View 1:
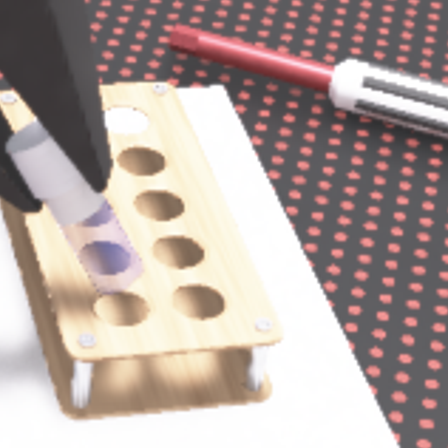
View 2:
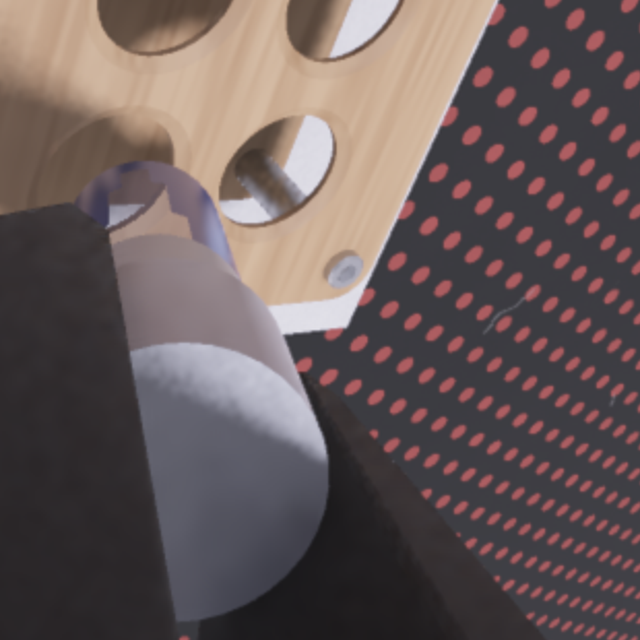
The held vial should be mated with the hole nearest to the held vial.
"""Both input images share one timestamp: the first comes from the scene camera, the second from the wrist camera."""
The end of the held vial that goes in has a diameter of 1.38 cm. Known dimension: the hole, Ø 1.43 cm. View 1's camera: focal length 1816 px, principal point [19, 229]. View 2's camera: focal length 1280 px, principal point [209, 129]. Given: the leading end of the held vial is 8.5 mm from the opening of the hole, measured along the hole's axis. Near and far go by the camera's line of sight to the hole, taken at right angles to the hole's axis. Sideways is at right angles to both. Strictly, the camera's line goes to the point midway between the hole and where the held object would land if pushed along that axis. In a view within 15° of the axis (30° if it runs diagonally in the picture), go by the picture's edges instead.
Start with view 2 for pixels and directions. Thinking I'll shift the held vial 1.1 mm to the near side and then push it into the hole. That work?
No. That move goes the wrong way. Tilt the held vial's rear end 8° right and 33° to the far side, pivoting on its tip. Shift the held vial 1.1 mm to the far side. Then slide it straight in.
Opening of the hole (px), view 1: [122, 305]
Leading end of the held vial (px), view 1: [121, 279]
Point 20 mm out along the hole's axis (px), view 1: [129, 246]
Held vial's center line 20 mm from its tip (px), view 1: [85, 217]
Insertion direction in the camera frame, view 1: [-0.06, 0.78, 0.63]
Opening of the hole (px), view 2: [111, 182]
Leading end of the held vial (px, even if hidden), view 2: [143, 232]
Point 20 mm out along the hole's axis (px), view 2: [211, 319]
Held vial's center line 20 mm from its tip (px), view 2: [154, 312]
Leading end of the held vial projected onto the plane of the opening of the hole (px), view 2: [103, 178]
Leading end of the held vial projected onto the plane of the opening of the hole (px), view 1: [118, 304]
